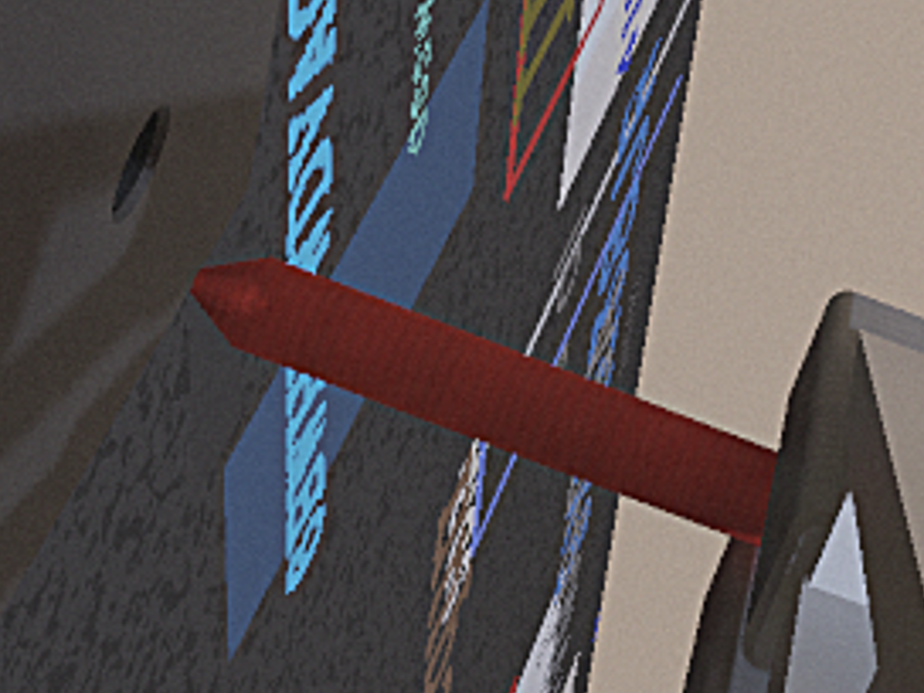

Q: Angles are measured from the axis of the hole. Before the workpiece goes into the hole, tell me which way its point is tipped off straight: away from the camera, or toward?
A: Away

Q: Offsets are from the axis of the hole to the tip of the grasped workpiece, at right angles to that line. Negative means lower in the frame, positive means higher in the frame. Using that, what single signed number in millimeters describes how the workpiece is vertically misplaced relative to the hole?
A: -4.2 mm

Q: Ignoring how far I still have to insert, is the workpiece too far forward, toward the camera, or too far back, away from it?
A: It's too far back.

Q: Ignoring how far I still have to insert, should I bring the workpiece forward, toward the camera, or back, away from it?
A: I should bring it forward.
